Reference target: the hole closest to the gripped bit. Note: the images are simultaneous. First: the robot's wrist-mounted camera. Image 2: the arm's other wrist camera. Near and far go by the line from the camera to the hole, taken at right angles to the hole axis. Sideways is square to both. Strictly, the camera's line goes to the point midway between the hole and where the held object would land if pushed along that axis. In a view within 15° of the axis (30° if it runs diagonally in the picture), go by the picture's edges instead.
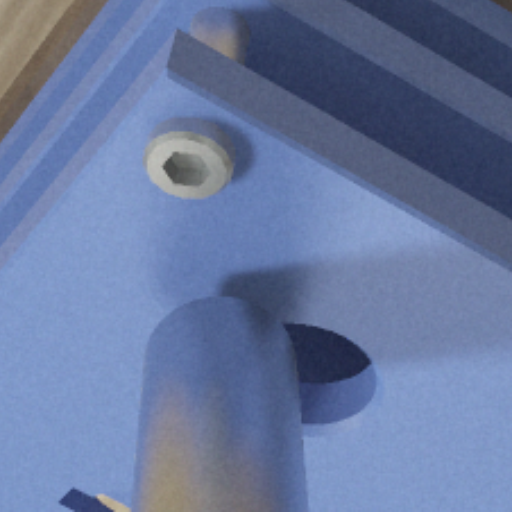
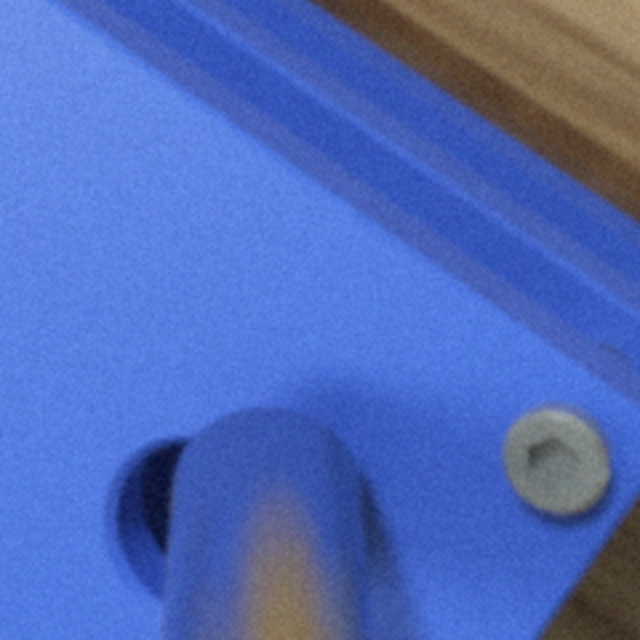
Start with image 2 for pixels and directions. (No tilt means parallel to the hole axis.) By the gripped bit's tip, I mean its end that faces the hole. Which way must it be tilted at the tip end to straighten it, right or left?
right

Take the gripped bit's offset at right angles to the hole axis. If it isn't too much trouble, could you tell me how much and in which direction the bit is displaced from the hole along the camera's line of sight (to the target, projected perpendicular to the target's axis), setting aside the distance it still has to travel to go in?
9 mm toward the camera

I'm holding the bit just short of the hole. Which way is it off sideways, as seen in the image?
Right.

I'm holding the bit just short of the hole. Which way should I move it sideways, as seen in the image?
Left.

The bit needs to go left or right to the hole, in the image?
Left
